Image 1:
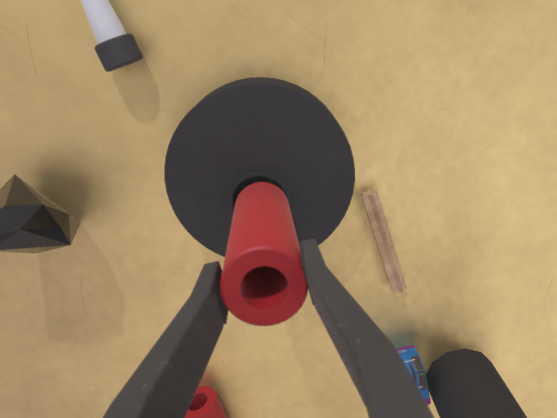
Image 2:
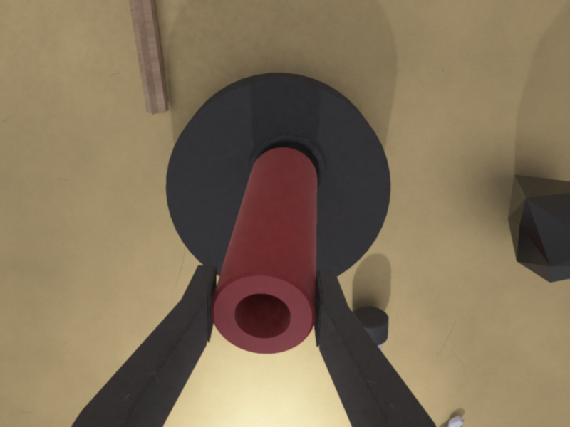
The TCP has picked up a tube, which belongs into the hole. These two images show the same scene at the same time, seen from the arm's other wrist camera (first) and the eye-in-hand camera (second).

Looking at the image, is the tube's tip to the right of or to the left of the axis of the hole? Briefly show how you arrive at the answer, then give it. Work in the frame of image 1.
Leading end at (262, 208), hole at (259, 202)
Gap along the axis ≈ 10.4 mm
Pushed straight in, it lands at (262, 202)
Its miss has a component of 2.9 px to the right
Scale that way ≈ 1.5 px/mm
Offset = 2.9 / 1.5 = 1.9 mm
Final answer: Right
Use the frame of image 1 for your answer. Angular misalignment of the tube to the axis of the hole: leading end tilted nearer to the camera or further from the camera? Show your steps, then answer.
If it were straight, the tube would be seen about 23° from end-on
It's seen about 16° from end-on
Its rear end leans 23 - 16 = 7° nearer to the camera, so its leading end points further from the camera
Final answer: Further
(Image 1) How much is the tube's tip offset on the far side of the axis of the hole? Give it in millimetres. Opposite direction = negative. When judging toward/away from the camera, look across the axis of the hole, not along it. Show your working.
Image 1: leading end at (262, 208), hole at (259, 202)
Image 2: leading end at (283, 178), hole at (287, 173)
Let g be the gap along the axis, d the offset away from image 1's camera, and s the offset to the right in image 1
s ≈ 1.9 mm
In image 1 it looks 3.4 mm out along the axis: 0.38 g + 0.93 d - 0.01 s = 3.4
In image 2 it looks 2.8 mm out along the axis: 0.3 g - 0.86 d - 0.41 s = 2.8
Solving: g = 10.3 mm, d = -0.6 mm
Final answer: -0.6
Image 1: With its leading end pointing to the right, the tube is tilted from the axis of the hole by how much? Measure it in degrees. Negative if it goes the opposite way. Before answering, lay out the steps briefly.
Leading end at (262, 208)
50 mm back along its center line: (262, 234)
If it were straight, that would be at (259, 244)
The difference has a component of 2.6 px to the right
At about 1.86 px/mm, that's 2.6 / 1.86 = 1.4 mm
Its rear end leans asin(1.4 / 50) = 2° that way, so its leading end points to the left
Final answer: -2
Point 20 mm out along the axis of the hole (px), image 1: (258, 214)
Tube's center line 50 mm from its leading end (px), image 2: (276, 224)
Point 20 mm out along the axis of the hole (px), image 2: (287, 185)
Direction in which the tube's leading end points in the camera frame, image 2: [0.06, -0.46, 0.88]
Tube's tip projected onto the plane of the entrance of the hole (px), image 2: (283, 172)
